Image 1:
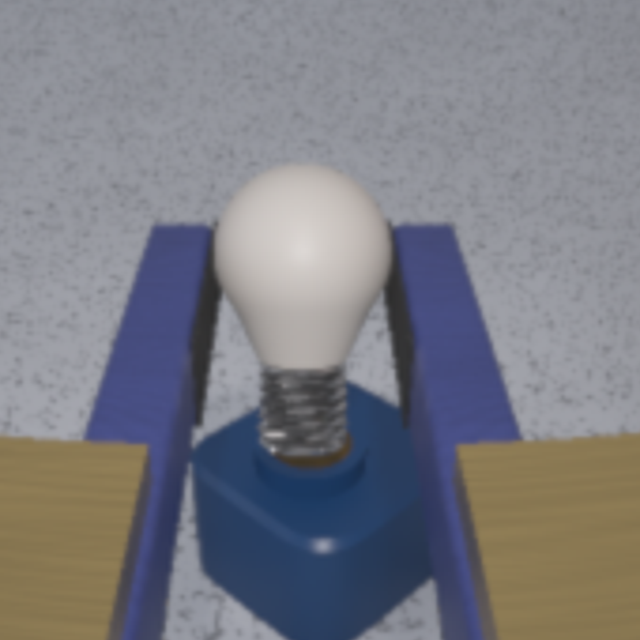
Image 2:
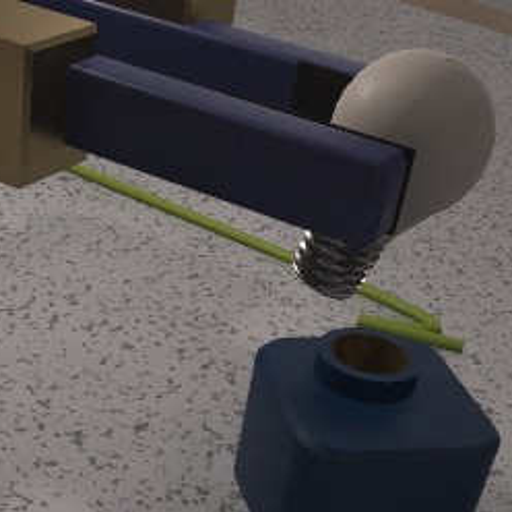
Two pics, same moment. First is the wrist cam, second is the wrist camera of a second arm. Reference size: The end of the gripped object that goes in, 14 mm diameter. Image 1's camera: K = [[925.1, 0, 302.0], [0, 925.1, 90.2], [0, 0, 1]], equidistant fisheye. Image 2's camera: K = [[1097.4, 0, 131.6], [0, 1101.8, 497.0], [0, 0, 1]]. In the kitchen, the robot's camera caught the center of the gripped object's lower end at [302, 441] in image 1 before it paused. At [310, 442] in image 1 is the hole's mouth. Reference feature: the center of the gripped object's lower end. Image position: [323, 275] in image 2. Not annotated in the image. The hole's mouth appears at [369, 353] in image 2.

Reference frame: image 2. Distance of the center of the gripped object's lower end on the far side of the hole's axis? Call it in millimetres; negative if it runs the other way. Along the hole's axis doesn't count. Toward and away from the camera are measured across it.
+5.3
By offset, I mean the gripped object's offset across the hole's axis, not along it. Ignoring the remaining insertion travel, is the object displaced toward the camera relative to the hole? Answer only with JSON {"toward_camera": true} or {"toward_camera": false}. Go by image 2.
{"toward_camera": false}
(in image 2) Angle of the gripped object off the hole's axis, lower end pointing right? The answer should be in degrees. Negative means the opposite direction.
-17
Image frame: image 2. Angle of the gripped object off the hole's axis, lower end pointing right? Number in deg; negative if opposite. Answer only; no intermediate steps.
-17
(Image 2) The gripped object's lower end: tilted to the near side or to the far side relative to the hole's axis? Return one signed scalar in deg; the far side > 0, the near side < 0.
+6
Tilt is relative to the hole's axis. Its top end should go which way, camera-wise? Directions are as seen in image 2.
Away from the camera.
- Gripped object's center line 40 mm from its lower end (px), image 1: [302, 188]
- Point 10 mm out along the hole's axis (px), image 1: [310, 397]
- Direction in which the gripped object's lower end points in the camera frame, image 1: [0.00, 1.00, -0.01]
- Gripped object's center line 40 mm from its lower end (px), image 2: [443, 84]
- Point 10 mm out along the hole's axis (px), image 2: [382, 305]
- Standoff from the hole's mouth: 10.8 mm
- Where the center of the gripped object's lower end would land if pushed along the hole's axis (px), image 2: [311, 327]
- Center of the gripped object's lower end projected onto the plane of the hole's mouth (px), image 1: [302, 491]
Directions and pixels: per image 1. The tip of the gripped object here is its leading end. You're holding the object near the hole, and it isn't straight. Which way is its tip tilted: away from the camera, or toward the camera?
toward
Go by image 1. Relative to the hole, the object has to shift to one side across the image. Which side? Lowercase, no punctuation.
right
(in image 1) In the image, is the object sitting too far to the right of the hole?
No
